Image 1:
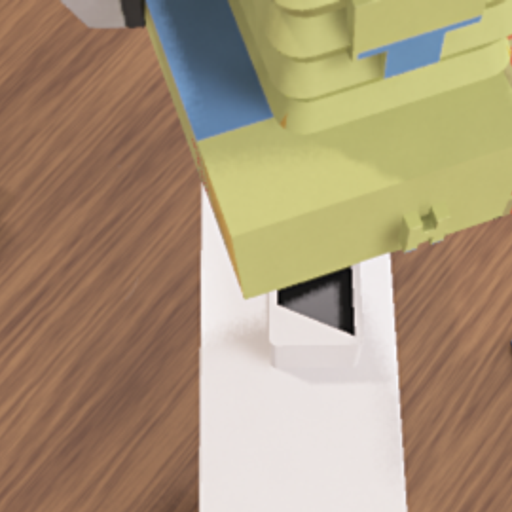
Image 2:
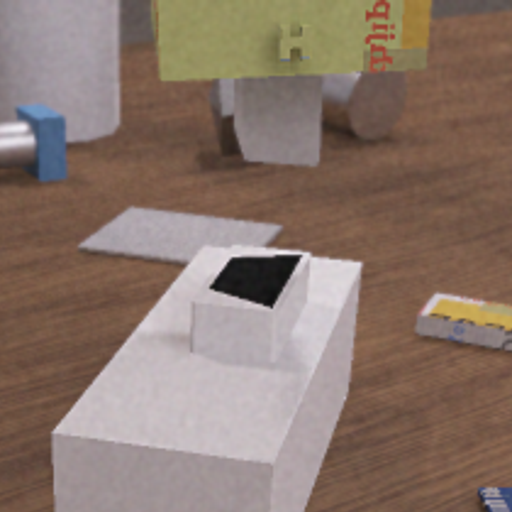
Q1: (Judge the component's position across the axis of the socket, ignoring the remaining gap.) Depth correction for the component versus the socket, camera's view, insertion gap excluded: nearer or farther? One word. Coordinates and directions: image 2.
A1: nearer

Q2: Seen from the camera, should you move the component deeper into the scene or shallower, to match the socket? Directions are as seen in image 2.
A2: Shallower

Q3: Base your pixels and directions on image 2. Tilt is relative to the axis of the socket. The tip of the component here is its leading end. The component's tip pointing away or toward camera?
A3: away

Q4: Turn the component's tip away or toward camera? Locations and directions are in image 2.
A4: toward

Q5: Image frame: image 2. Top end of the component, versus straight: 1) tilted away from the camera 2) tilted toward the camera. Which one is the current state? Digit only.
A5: 2

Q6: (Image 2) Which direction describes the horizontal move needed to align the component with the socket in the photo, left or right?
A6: Left

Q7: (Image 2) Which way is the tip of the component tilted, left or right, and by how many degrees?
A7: Right, 3 degrees

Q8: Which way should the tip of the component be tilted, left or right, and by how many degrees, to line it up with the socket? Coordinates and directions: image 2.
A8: Left, 3 degrees
